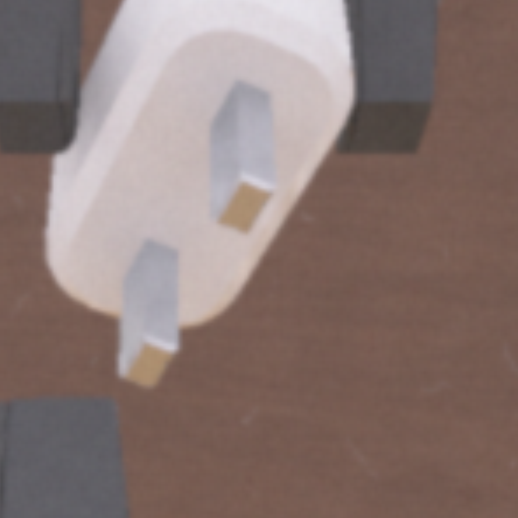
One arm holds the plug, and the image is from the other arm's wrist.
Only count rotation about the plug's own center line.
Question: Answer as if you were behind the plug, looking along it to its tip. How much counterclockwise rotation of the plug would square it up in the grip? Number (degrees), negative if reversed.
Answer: -25.0
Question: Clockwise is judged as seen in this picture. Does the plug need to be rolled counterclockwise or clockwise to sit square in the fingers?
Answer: counterclockwise
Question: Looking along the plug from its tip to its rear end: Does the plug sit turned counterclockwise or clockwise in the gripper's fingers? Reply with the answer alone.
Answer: clockwise
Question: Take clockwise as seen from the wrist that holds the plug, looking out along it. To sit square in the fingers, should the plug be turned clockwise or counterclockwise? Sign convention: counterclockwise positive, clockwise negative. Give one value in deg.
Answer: -25.0
